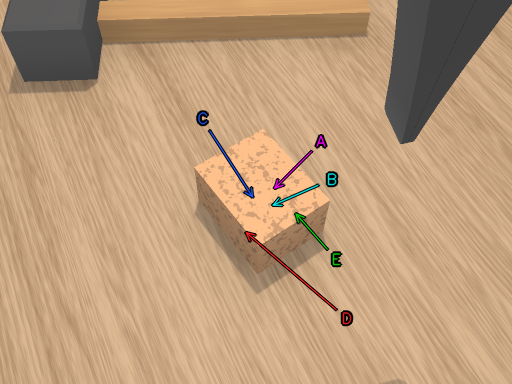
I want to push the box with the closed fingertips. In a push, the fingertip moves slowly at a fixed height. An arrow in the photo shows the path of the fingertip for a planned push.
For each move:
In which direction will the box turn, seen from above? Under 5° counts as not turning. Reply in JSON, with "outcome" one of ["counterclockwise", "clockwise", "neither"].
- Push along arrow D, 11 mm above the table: {"outcome": "clockwise"}
